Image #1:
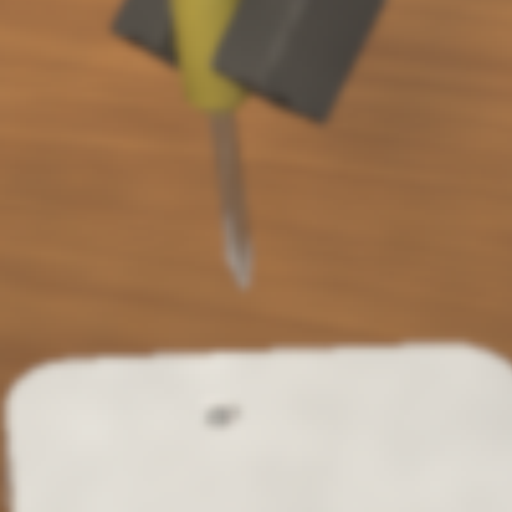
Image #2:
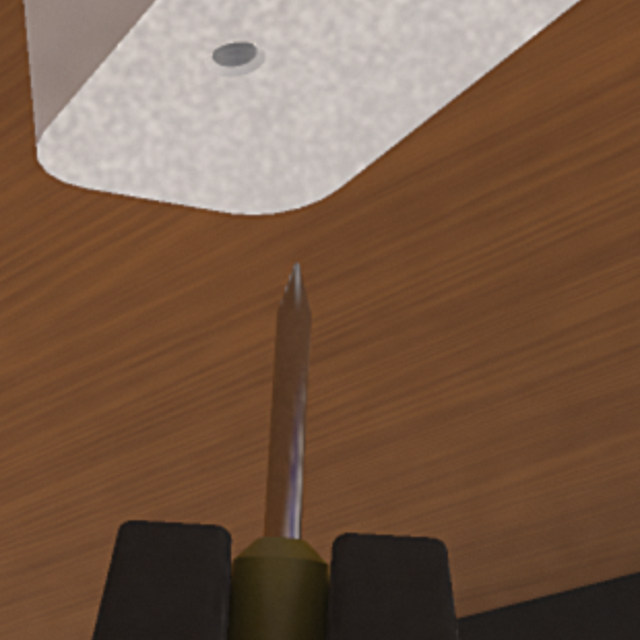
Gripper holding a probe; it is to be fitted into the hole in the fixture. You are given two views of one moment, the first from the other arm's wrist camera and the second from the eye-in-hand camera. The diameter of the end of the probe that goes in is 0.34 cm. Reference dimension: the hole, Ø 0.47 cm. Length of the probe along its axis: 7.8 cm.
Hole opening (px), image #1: x=219, y=412
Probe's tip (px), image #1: x=244, y=288
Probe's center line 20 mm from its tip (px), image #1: x=227, y=153
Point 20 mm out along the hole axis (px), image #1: x=228, y=299
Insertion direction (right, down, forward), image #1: [-0.08, 0.71, 0.70]
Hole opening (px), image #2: x=235, y=59
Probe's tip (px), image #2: x=296, y=264
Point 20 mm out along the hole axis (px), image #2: x=263, y=234
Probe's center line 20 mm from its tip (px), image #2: x=285, y=470
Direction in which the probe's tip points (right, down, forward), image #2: [0.06, -0.95, 0.32]
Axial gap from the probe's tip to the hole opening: 0.023 m
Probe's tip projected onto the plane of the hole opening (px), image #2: x=262, y=57
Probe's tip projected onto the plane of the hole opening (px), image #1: x=231, y=423
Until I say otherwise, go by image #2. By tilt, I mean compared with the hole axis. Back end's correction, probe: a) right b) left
a
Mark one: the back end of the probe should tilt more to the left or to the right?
right
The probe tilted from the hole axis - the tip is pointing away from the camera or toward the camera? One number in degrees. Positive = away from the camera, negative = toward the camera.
-3
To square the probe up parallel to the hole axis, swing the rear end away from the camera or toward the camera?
Toward
